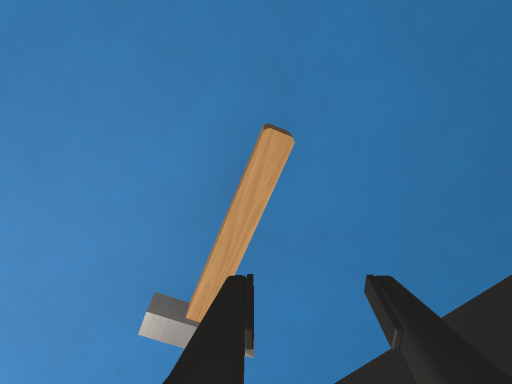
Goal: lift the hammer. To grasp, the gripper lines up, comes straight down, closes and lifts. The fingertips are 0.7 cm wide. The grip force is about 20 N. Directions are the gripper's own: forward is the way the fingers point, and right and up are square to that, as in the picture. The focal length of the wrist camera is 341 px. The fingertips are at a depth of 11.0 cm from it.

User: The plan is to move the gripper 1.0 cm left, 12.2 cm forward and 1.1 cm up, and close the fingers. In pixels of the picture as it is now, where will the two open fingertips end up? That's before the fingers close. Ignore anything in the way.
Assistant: [238, 154] and [294, 154]

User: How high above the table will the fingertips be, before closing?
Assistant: 0.7 cm

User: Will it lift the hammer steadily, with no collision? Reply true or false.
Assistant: false
